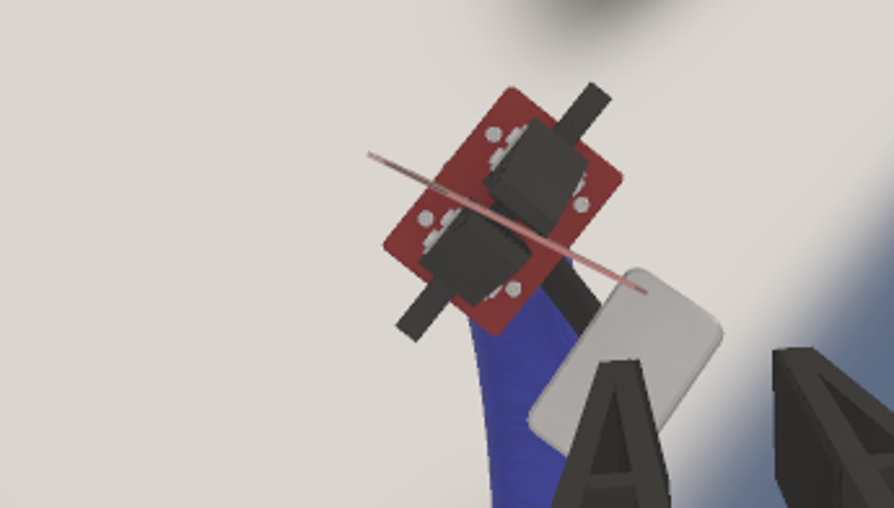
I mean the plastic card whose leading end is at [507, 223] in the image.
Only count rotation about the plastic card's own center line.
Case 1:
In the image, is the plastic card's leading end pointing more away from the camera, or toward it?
toward

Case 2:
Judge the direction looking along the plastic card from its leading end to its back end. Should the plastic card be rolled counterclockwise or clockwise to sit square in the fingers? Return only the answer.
clockwise
